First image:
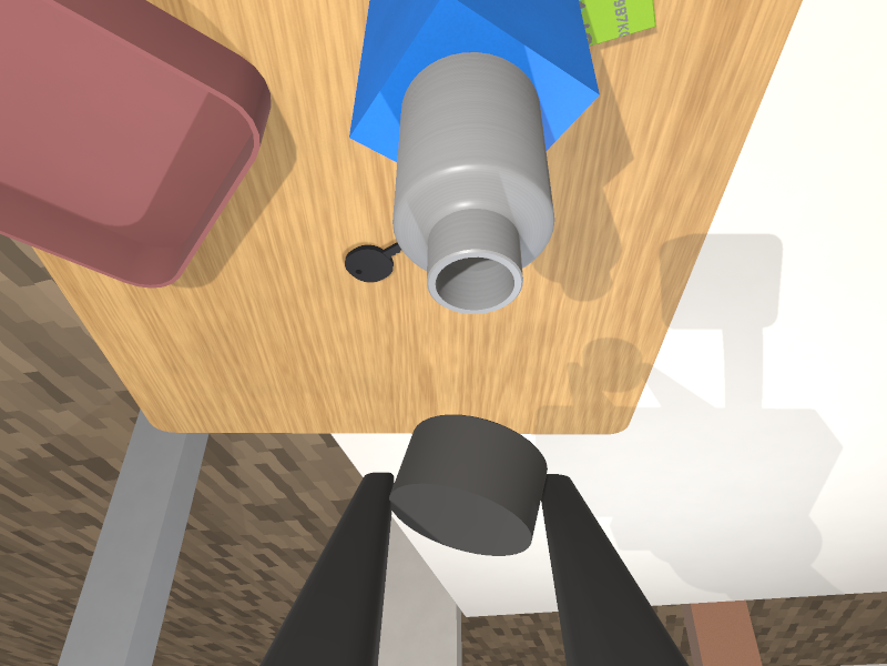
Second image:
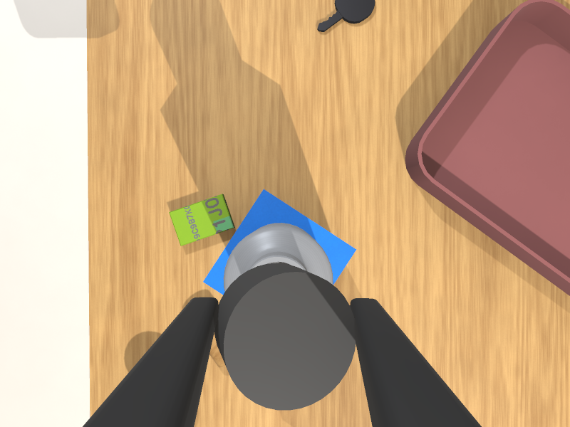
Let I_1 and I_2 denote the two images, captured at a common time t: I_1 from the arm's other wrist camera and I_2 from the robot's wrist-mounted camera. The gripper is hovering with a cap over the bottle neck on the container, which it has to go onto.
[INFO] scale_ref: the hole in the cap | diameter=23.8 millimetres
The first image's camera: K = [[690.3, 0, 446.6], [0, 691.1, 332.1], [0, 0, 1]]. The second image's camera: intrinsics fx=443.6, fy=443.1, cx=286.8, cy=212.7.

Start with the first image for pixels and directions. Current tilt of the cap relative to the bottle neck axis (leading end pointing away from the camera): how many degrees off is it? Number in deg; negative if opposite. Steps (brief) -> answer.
Leading end at (479, 453)
10 mm back along its center line: (465, 499)
If it were straight, that would be at (480, 502)
The difference has a component of 0.6 px closer to the camera
At about 2.25 px/mm, that's 0.6 / 2.25 = 0.3 mm
Its tail end leans asin(0.3 / 10) = 2° that way, so its leading end points farther from the camera
=> 2

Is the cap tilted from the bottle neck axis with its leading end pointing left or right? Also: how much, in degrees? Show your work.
Leading end at (479, 453)
10 mm back along its center line: (465, 499)
If it were straight, that would be at (480, 502)
The difference has a component of 14.7 px left
At about 5.38 px/mm, that's 14.7 / 5.38 = 2.7 mm
Its tail end leans asin(2.7 / 10) = 16° that way, so its leading end points right
=> Right, 16 degrees

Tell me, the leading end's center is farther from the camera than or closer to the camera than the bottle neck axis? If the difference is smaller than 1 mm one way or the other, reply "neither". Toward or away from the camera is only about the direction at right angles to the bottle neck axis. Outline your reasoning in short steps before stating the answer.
Leading end at (479, 453), bottle neck at (474, 284)
Gap along the axis ≈ 43.6 mm
Pushed straight on, it lands at (474, 285)
Its miss has a component of 1.0 px farther from the camera
Scale that way ≈ 2.86 px/mm
Offset = 1.0 / 2.86 = 0.3 mm
=> neither

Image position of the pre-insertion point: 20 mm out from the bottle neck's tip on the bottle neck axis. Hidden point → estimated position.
(476, 354)

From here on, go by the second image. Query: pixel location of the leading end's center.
(274, 322)

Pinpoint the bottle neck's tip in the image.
(277, 290)

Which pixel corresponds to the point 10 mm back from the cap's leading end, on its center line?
(286, 334)

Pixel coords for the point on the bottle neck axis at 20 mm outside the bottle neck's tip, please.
(276, 302)

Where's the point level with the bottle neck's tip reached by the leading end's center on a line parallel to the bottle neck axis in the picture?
(277, 288)
